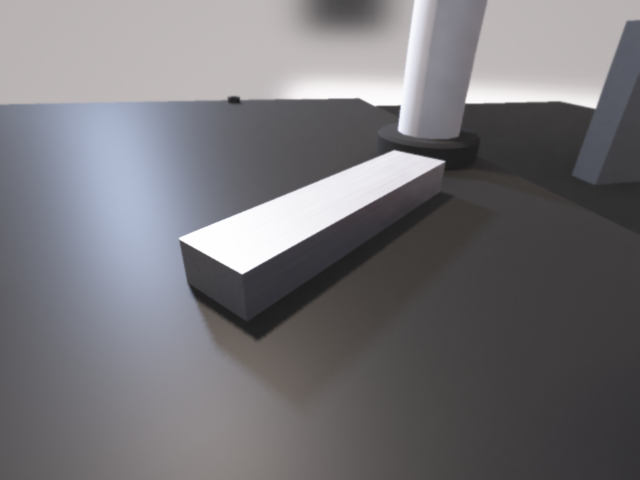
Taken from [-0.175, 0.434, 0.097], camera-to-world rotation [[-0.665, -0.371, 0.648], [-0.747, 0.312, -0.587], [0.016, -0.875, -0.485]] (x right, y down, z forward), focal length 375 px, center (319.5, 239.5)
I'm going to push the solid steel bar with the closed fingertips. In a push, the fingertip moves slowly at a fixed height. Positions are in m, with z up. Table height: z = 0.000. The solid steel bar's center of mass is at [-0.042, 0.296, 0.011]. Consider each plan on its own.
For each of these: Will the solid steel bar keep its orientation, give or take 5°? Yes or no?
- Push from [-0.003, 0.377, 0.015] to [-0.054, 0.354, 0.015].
No
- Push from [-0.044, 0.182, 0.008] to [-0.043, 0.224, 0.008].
Yes
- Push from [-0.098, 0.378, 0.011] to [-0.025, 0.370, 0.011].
No
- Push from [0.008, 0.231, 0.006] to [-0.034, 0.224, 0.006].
No
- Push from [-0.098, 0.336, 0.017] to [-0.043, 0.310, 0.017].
No
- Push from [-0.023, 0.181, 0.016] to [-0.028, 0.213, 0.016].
Yes
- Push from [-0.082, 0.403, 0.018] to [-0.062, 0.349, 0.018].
Yes
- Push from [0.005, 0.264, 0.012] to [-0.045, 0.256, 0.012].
No
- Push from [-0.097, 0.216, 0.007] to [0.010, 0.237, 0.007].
No
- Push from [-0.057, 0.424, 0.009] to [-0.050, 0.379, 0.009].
Yes
